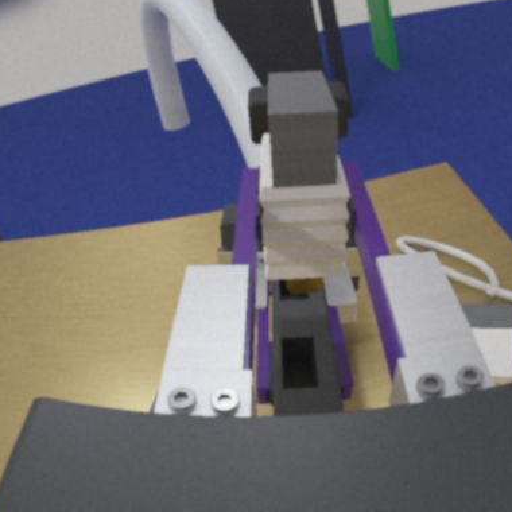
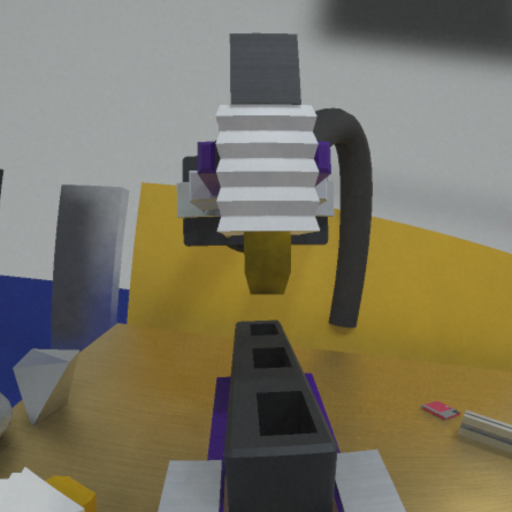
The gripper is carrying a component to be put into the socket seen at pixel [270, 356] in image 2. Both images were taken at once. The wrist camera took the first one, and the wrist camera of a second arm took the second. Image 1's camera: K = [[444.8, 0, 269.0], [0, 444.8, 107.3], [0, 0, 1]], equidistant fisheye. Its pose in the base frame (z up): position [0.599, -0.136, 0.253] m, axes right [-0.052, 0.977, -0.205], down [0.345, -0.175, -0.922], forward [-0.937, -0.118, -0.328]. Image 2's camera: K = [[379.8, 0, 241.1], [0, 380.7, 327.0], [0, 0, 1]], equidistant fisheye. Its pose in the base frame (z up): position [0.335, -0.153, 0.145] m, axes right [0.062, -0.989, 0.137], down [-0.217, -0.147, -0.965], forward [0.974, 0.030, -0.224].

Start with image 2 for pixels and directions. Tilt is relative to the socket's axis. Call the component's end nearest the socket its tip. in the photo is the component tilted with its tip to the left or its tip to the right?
left
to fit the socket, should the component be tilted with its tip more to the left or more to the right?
right
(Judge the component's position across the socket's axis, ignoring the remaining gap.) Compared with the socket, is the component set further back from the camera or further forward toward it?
Further forward
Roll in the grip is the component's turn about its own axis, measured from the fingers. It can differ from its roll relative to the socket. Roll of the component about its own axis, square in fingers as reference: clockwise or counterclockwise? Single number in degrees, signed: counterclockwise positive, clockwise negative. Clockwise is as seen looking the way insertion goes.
0.0
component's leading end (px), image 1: (302,276)
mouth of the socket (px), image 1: (299,361)
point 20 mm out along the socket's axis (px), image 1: (299,331)
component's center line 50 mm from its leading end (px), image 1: (300,170)
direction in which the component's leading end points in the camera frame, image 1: [0.05, 0.94, 0.34]
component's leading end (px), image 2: (265,290)
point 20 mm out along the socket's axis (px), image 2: (269,308)
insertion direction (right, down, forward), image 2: [0.04, 0.98, 0.21]
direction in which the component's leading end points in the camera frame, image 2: [0.02, 0.98, 0.21]
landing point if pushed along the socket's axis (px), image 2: (268,375)
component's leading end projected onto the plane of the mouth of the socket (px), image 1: (301,324)
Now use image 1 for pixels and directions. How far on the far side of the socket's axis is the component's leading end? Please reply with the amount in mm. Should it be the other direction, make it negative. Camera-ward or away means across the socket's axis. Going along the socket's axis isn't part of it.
22.0
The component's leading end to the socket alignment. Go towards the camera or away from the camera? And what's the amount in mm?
towards, 22.0 mm
